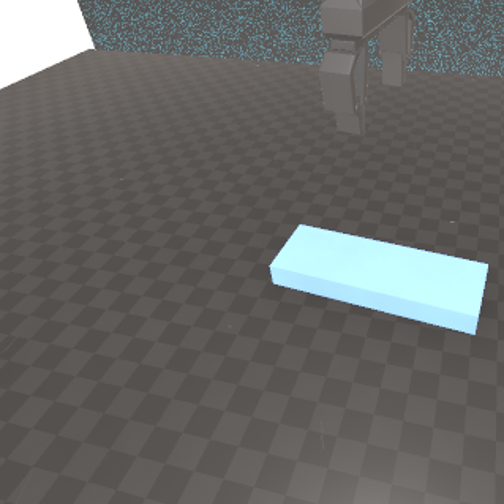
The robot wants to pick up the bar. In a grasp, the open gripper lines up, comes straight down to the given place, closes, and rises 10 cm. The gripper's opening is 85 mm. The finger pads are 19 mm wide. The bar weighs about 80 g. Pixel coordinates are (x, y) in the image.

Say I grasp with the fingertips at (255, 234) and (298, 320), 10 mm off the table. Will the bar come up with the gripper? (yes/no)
no
